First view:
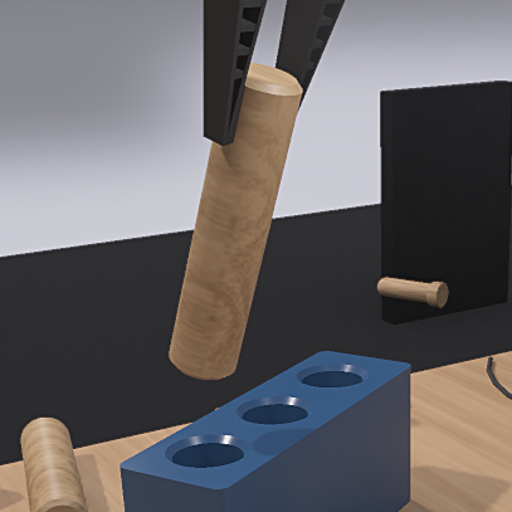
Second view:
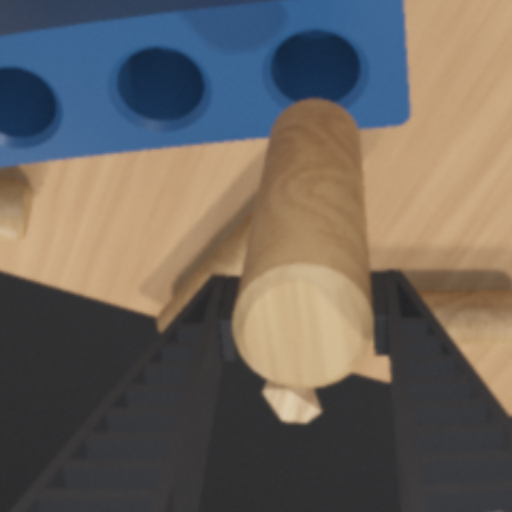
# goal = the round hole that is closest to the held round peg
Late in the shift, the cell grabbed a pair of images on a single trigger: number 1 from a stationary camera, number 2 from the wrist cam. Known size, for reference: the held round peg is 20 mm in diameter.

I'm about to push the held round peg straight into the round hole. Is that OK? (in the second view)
No. Swing the held round peg's back end 19 degrees to the far side, pivoting on its leading end. Then push it straight in.
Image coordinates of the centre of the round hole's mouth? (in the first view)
(207, 450)
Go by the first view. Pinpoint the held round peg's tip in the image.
(201, 365)
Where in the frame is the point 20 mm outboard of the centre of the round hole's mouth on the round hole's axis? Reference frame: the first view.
(203, 388)
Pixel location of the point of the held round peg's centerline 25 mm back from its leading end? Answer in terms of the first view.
(218, 290)
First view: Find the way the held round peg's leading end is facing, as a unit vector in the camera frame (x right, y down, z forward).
[-0.25, 0.81, 0.53]
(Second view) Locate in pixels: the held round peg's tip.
(315, 140)
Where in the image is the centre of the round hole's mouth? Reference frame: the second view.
(315, 73)
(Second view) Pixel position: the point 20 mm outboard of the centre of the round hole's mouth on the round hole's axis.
(316, 121)
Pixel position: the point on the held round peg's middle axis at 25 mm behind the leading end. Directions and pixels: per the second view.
(312, 180)
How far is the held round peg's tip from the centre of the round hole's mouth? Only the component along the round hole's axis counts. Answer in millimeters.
27.2 mm
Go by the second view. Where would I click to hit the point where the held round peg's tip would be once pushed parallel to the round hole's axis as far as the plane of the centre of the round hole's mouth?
(314, 73)
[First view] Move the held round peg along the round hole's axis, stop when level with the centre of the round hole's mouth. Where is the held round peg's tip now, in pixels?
(207, 450)
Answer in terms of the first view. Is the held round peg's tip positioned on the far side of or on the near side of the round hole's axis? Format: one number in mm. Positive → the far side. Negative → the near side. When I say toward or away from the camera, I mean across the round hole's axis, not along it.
+0.2
